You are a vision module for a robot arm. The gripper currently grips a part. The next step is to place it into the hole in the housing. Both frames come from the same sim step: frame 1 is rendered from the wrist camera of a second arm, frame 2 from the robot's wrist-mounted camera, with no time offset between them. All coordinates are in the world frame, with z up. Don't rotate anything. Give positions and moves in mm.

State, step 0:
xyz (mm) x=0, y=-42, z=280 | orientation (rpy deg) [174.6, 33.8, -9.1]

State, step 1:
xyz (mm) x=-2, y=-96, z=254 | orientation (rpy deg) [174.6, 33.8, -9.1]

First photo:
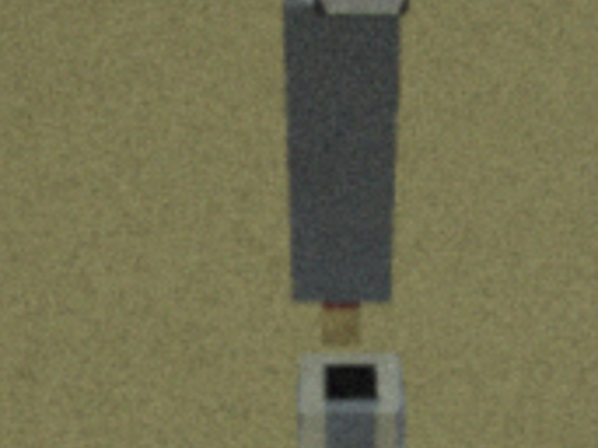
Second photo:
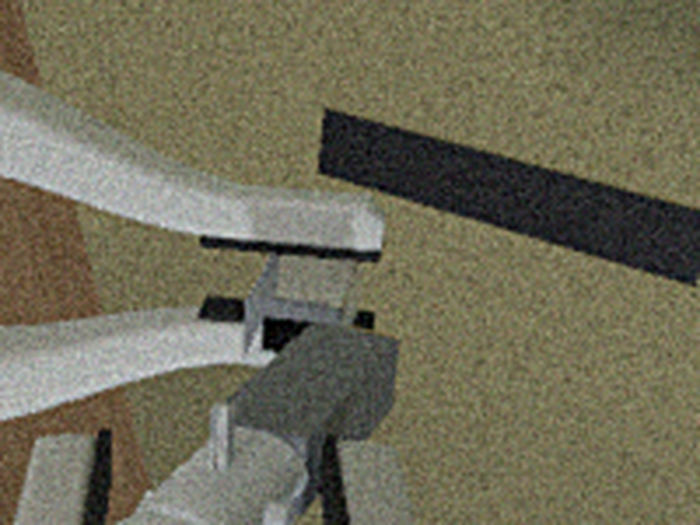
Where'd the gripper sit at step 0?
x=0, y=-42, z=280
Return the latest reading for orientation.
[174.6, 33.8, -9.1]
